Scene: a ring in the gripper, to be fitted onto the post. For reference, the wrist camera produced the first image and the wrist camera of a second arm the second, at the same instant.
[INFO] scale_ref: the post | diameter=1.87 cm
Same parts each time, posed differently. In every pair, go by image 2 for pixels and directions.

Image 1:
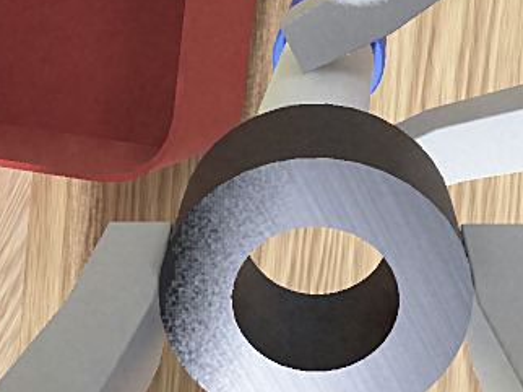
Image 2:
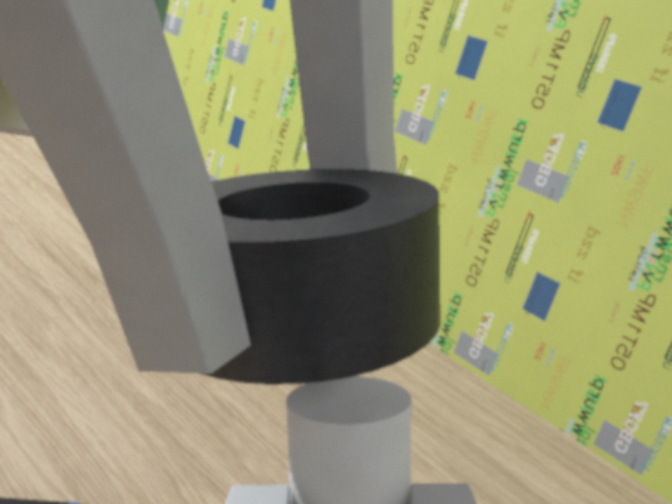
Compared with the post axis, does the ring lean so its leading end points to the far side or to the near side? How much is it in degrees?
4 deg to the far side

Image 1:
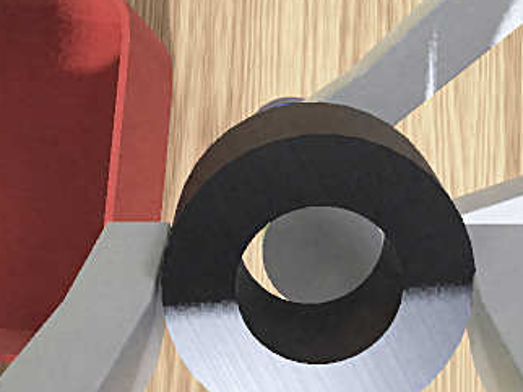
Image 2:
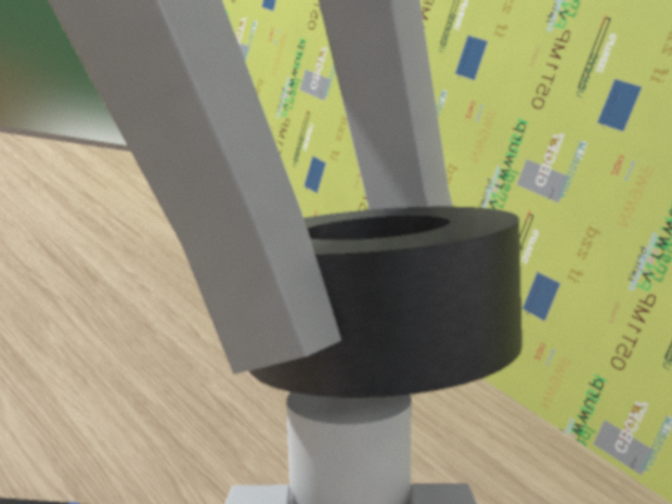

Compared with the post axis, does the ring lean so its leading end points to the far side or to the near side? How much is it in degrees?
3 deg to the near side

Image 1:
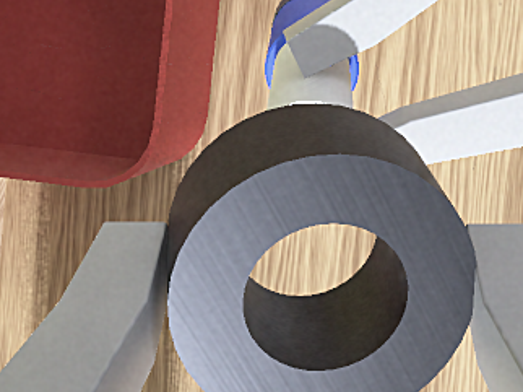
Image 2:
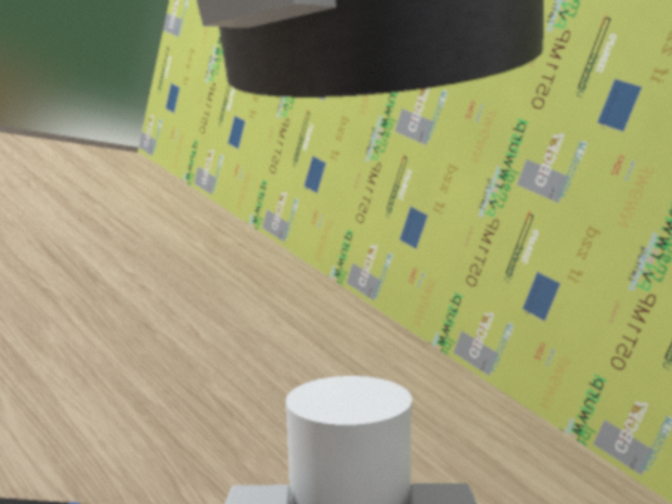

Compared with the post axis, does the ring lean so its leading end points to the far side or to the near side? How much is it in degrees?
8 deg to the far side

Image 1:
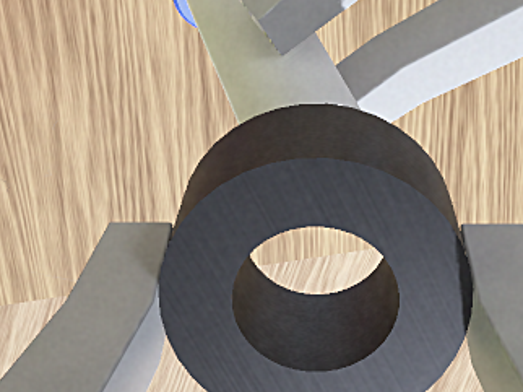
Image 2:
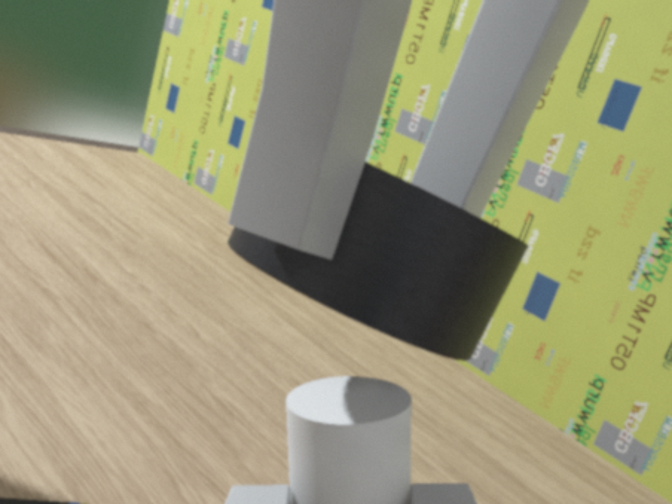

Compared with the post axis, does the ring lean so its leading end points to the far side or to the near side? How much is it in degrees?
9 deg to the near side

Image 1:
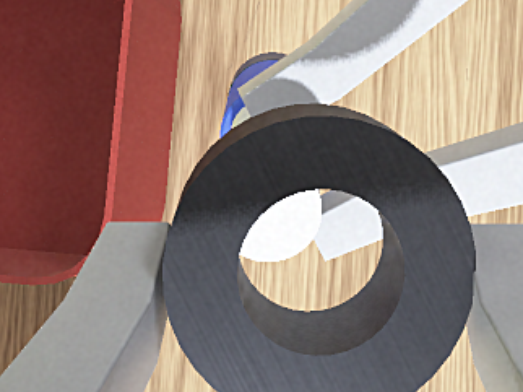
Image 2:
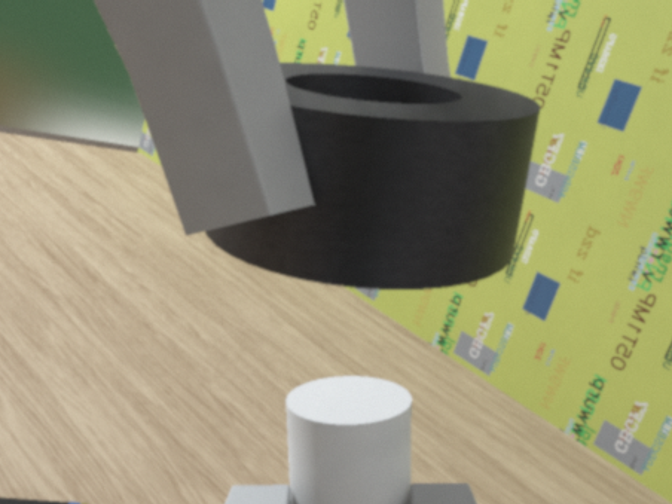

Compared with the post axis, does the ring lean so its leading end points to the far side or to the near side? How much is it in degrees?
6 deg to the far side
